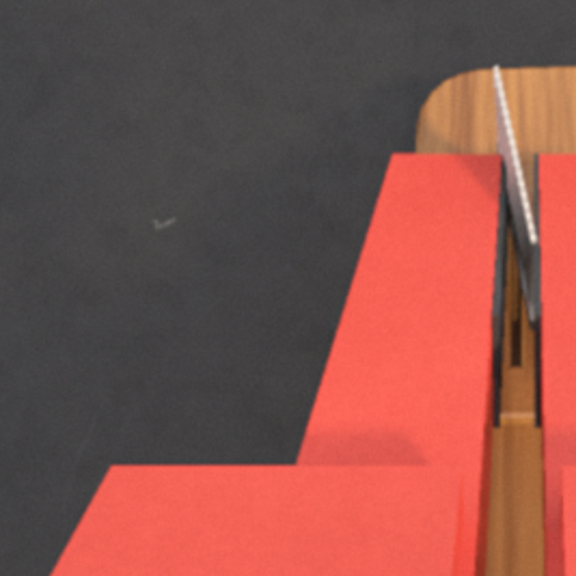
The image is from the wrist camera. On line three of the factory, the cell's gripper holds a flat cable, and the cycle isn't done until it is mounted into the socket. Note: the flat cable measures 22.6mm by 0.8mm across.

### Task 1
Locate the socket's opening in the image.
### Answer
(516, 279)

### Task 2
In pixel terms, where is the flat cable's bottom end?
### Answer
(516, 251)

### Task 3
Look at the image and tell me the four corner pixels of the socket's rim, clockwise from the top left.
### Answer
(511, 201), (522, 200), (521, 365), (510, 366)

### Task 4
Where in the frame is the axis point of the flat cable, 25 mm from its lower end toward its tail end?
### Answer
(514, 159)

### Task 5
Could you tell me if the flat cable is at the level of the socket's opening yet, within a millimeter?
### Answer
Yes

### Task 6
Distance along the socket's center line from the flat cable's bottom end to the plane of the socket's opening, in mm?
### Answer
0.3 mm

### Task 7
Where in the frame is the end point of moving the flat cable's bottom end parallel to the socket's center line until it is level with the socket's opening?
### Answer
(517, 252)

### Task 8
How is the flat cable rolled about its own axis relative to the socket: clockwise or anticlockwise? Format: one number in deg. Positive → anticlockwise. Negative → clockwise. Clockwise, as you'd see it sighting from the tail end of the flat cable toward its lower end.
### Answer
11

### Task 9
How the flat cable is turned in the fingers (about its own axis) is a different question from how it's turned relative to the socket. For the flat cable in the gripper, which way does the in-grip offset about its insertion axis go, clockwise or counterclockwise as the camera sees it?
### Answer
counterclockwise

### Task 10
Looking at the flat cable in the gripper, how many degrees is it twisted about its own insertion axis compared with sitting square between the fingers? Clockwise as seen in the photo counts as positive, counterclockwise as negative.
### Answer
-11°

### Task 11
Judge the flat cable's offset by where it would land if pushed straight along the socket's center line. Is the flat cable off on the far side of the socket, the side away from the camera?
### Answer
Yes

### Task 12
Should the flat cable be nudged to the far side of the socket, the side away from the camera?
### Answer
No

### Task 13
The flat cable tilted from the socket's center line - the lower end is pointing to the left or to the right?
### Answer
Left

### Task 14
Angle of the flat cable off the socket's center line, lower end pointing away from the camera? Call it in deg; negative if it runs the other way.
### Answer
-1
